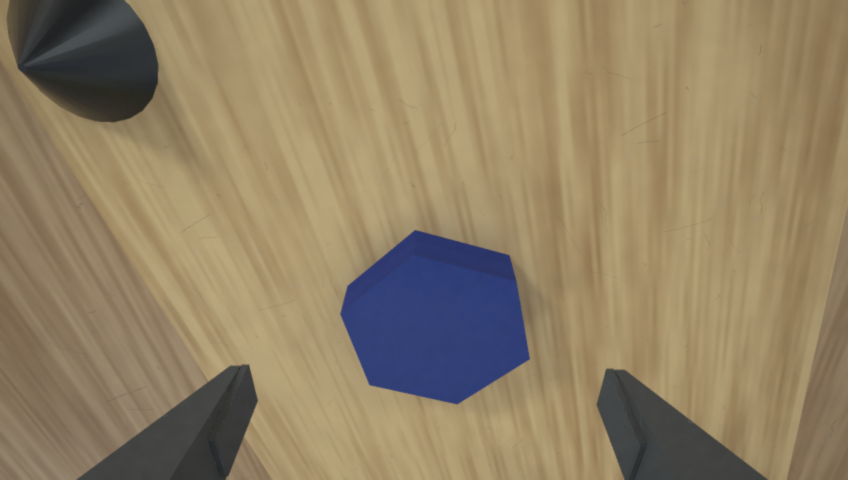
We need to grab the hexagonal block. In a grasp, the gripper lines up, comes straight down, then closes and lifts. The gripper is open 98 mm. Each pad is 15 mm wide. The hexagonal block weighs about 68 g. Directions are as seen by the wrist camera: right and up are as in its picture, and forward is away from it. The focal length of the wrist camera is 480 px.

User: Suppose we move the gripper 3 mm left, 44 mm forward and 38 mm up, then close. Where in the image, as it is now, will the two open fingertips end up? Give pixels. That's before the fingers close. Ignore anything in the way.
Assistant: (287, 246) and (548, 248)

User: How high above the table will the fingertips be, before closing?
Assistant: 10 mm

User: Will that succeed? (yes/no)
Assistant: no
